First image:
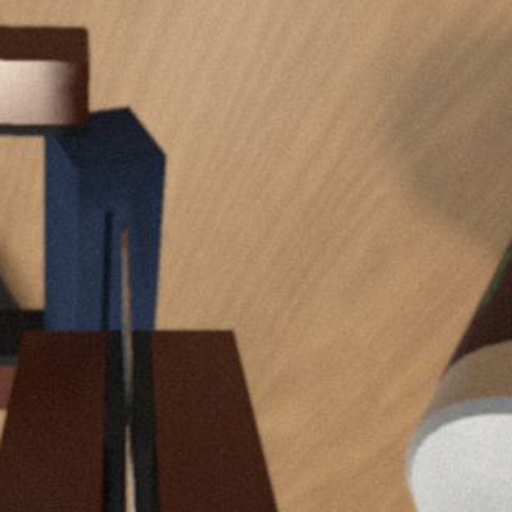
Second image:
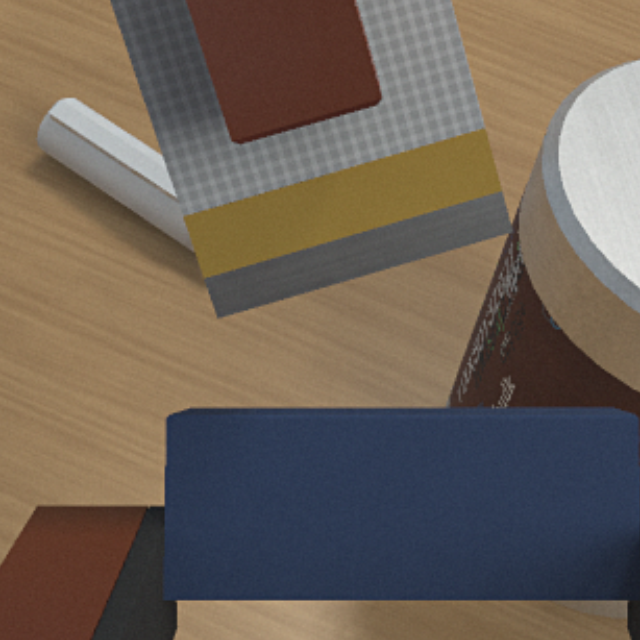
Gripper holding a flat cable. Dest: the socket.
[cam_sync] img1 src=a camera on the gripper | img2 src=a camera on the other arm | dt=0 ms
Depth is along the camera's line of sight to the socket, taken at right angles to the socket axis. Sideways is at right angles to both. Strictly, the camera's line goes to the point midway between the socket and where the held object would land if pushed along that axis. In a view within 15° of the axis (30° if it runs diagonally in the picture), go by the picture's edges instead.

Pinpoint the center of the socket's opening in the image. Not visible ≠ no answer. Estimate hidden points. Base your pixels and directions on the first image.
(107, 291)
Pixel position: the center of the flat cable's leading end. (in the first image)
(128, 319)
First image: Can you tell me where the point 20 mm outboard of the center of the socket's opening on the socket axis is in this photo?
(156, 380)
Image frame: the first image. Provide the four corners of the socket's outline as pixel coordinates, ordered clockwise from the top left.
(105, 212), (114, 210), (108, 363), (100, 365)
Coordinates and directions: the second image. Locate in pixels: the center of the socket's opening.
(417, 411)
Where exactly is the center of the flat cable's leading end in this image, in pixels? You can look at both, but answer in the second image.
(365, 274)
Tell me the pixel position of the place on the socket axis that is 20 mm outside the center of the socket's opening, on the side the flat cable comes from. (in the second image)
(417, 194)
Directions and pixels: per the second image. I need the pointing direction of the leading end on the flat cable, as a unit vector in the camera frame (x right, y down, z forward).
[0.27, 0.92, 0.28]
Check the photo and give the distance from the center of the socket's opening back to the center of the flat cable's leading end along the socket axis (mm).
12 mm
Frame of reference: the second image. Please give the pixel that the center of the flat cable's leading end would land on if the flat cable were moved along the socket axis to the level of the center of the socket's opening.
(365, 412)
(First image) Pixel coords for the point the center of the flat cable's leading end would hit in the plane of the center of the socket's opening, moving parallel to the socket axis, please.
(99, 267)
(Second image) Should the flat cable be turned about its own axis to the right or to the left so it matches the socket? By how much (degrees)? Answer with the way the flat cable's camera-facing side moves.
left, 2°
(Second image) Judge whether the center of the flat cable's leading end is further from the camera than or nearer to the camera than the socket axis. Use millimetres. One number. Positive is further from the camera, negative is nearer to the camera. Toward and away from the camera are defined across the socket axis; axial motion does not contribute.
-1
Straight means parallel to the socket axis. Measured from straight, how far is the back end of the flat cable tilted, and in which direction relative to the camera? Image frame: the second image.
20°, toward the camera
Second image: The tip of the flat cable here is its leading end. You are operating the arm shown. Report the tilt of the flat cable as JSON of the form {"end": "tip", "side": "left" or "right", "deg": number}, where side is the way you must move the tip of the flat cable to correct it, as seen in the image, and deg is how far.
{"end": "tip", "side": "left", "deg": 16}
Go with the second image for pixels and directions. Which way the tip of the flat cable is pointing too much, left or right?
It points too much to the right.
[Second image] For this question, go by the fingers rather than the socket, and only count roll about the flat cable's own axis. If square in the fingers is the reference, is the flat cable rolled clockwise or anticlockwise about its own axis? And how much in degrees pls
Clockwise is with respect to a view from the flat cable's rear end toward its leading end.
anticlockwise, 2°
